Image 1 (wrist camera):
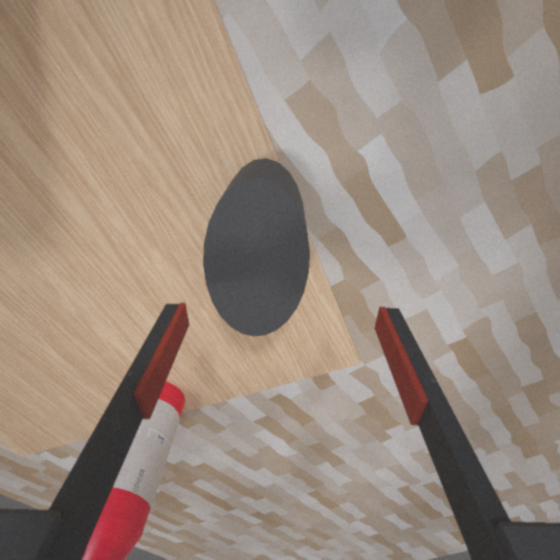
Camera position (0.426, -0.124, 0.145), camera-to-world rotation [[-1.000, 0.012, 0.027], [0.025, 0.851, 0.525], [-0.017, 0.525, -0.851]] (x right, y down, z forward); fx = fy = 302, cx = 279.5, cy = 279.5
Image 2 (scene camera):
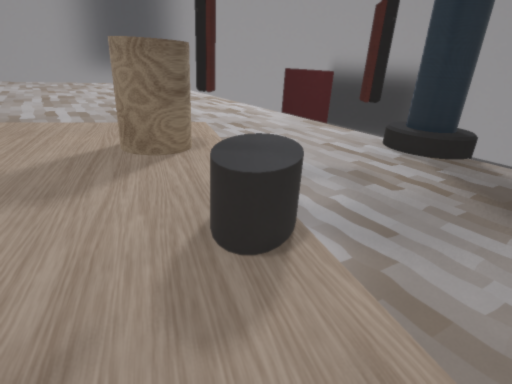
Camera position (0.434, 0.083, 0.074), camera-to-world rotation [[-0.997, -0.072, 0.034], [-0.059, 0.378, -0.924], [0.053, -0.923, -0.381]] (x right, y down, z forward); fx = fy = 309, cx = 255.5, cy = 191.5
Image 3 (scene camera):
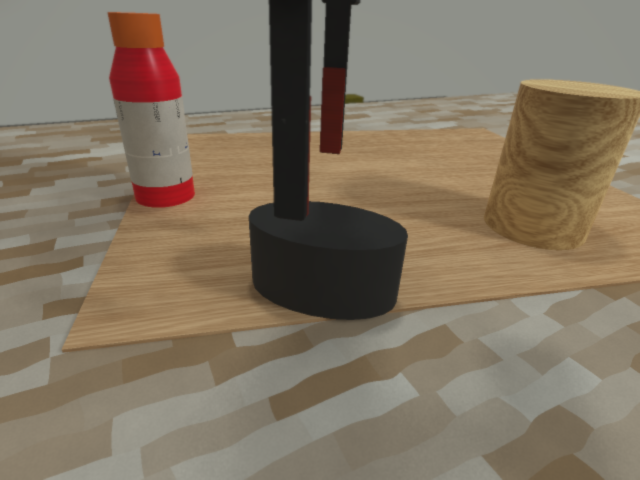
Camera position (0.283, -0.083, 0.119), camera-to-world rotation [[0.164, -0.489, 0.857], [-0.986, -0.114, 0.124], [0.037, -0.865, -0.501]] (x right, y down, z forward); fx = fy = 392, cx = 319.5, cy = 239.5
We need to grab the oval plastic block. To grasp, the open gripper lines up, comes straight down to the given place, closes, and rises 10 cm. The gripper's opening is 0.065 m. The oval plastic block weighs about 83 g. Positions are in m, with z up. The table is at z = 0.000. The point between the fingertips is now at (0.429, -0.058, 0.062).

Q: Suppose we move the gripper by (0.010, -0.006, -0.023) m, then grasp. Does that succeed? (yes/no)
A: no

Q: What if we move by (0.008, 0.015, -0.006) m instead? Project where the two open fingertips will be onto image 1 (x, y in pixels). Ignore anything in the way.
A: (178, 334) and (345, 338)

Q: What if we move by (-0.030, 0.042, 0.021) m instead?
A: (275, 440) and (458, 444)

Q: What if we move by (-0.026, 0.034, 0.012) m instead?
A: (264, 407) and (441, 411)
